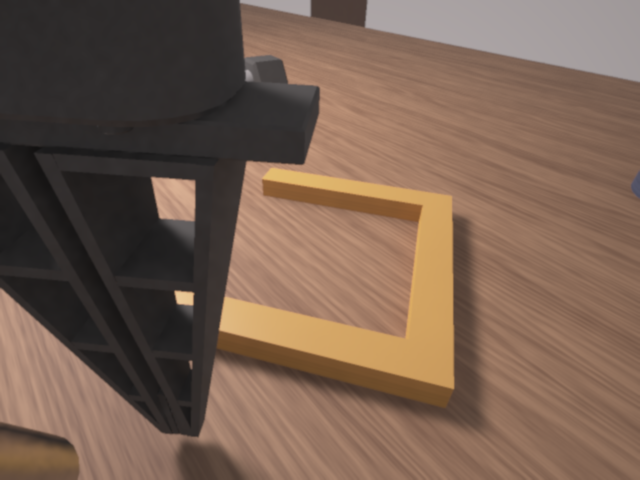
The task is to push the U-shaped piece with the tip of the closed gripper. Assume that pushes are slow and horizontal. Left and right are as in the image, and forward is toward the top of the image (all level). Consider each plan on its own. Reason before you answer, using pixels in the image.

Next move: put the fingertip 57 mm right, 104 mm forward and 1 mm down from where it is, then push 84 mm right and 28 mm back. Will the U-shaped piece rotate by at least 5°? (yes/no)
Center of mass: (360, 256)
Path: (332, 252) to (492, 290)
The line of the push goes through the center of mass.
That leaves almost no lever to turn it.
Answer: no

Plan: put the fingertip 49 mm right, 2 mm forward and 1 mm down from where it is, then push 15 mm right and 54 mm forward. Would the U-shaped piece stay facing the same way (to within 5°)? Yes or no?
Center of mass: (360, 256)
Path: (319, 424) to (350, 314)
Looking along the push, its line passes 3 mm right of the center of mass.
That leaves almost no lever to turn it.
Answer: Yes

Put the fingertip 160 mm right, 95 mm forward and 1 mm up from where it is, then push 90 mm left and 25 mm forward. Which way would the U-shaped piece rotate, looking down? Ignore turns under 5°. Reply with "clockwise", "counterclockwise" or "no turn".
Center of mass: (360, 256)
Path: (514, 264) to (353, 234)
Looking along the push, its line passes 19 mm right of the center of mass.
Pushing on the right turns it counterclockwise.
Answer: counterclockwise

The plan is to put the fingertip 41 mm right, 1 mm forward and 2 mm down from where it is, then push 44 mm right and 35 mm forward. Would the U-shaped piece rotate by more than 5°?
Center of mass: (360, 256)
Path: (297, 427) to (399, 350)
Looking along the push, its line passes 56 mm right of the center of mass.
Pushing on the right turns it counterclockwise.
Answer: Yes.

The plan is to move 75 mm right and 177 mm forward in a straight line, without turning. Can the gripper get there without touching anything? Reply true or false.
Path of the gripper's tip: (183, 426) to (354, 188)
Height above the table: 7 mm to 7 mm
After 34 mm, a finger hits the U-shaped piece at (255, 338).
Answer: false

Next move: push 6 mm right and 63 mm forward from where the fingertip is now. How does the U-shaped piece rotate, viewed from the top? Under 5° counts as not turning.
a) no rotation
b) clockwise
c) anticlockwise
Center of mass: (360, 256)
Path: (183, 426) to (232, 299)
Looking along the push, its line passes 63 mm left of the center of mass.
Pushing on the left turns it clockwise.
Answer: b
